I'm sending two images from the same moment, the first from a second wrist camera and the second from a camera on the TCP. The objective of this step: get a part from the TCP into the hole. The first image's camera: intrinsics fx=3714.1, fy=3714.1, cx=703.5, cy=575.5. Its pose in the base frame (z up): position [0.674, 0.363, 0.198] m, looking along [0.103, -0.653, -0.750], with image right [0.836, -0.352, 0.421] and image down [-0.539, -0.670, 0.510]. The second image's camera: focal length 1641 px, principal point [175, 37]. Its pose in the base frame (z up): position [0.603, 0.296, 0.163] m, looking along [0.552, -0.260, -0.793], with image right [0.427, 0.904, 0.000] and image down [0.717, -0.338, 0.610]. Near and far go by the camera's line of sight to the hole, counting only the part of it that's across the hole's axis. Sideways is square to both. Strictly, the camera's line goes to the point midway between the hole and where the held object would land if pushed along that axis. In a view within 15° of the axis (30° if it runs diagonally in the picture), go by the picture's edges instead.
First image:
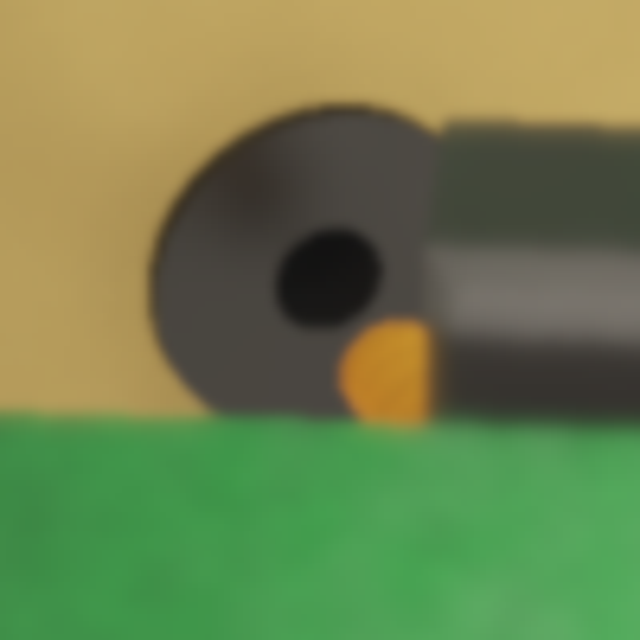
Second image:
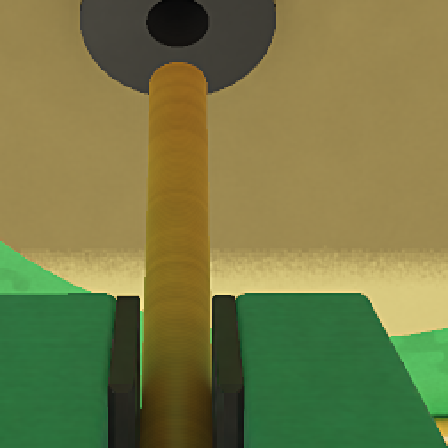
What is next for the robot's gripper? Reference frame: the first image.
It's lined up and straight, so guide it straight in.
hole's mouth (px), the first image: [328, 279]
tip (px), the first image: [390, 367]
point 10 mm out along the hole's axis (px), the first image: [399, 372]
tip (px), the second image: [178, 84]
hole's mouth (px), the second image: [177, 22]
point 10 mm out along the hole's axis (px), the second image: [177, 91]
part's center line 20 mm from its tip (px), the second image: [177, 247]
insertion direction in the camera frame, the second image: [0.00, -0.61, 0.79]
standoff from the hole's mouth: 9 mm
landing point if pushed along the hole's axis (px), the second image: [178, 20]
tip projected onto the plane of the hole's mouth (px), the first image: [323, 279]
